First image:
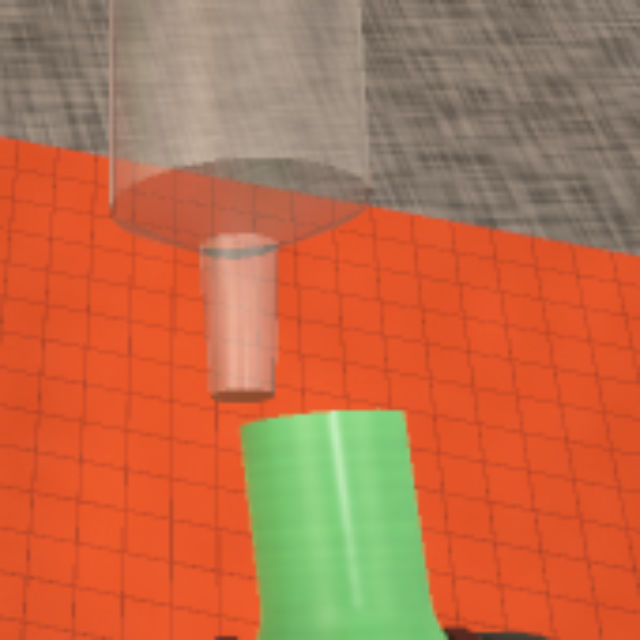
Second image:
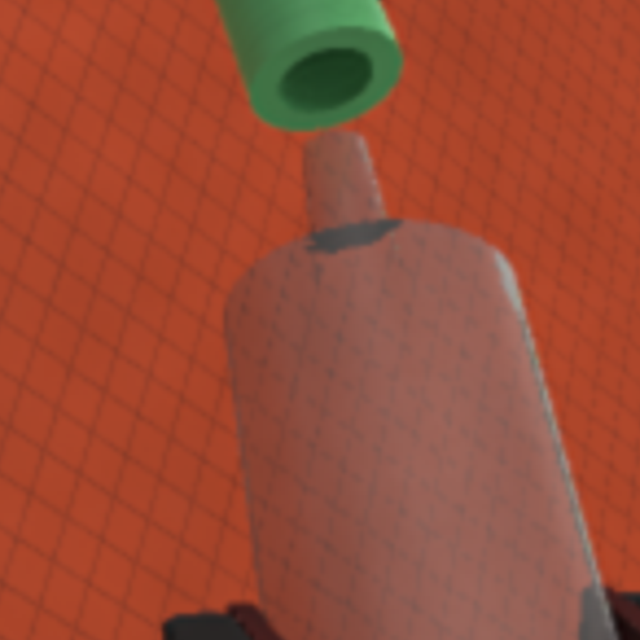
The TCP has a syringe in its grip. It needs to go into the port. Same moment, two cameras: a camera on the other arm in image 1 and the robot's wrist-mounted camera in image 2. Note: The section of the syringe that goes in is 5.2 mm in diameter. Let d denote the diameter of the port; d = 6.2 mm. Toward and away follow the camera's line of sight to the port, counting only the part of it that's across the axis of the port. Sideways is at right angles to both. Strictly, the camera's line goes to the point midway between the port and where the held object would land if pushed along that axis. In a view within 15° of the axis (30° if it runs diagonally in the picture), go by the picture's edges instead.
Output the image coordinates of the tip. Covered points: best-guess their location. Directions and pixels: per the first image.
[242, 396]

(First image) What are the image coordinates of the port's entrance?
[320, 420]

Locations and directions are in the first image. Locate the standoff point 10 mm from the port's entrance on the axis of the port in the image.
[301, 273]

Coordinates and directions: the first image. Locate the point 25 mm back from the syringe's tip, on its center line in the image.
[232, 64]

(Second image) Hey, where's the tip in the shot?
[333, 150]

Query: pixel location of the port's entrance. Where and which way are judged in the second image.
[325, 80]

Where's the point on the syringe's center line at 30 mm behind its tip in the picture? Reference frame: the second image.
[410, 531]

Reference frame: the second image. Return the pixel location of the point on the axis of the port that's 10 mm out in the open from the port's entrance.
[369, 191]

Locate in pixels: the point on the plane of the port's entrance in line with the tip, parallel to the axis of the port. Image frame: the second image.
[324, 126]

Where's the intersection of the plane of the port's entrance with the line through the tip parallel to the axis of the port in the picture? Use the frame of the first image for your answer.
[246, 429]

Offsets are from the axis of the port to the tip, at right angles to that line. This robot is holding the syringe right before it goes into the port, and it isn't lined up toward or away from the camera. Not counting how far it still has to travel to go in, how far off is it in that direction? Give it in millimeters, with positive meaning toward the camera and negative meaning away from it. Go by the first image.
-1.2 mm

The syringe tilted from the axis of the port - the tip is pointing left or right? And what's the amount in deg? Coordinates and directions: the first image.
left, 4°

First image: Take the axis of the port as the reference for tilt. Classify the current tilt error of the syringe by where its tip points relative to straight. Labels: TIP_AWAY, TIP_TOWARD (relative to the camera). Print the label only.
TIP_TOWARD

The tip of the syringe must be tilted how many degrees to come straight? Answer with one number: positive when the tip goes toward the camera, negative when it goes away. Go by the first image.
-6°

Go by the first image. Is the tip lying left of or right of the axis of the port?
left
